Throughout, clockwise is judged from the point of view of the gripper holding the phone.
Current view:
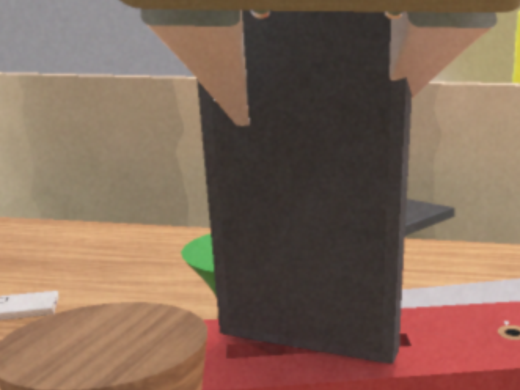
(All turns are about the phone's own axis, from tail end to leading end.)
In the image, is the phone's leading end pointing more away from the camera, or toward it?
Away
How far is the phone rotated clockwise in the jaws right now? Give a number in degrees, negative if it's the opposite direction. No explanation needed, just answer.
24.9
